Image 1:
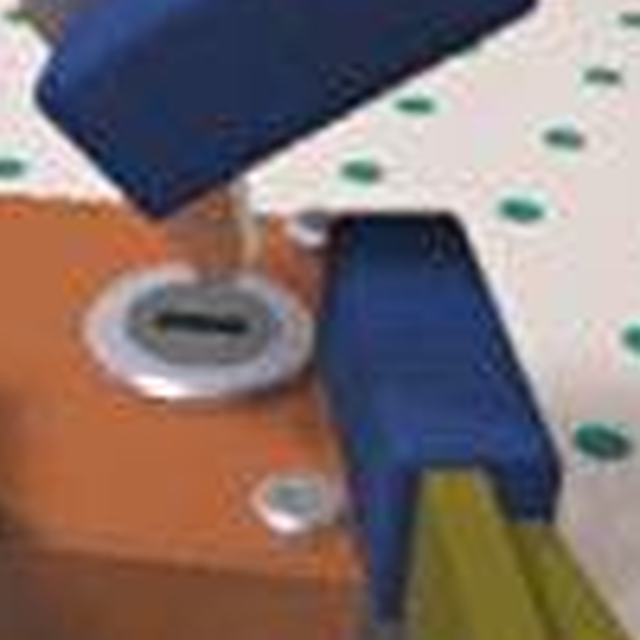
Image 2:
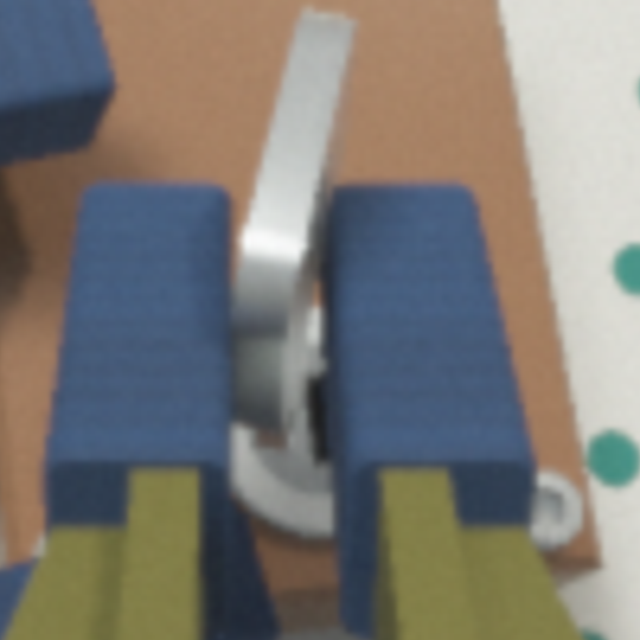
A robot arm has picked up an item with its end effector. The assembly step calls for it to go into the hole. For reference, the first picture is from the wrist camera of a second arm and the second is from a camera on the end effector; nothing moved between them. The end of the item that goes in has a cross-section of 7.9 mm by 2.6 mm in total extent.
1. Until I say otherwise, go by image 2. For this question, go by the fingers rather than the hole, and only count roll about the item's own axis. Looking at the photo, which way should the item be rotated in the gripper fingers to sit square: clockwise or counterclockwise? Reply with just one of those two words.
counterclockwise
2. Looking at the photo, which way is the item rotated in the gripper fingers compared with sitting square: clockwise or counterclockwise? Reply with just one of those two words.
clockwise
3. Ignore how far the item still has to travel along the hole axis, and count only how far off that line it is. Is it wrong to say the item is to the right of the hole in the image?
Yes
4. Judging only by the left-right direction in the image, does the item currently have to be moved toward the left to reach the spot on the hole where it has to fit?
No
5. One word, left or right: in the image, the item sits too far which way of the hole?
left
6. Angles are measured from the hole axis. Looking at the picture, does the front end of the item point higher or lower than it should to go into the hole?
lower
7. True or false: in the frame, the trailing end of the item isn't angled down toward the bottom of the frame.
True
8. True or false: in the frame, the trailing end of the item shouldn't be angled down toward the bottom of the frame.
False
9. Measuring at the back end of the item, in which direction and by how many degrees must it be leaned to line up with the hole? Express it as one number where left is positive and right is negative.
-10°
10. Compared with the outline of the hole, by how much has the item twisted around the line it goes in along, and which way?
Clockwise, 21°.
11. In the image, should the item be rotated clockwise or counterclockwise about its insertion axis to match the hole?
counterclockwise
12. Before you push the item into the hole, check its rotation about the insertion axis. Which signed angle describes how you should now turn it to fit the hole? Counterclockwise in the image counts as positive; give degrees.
+21°
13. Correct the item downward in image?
No
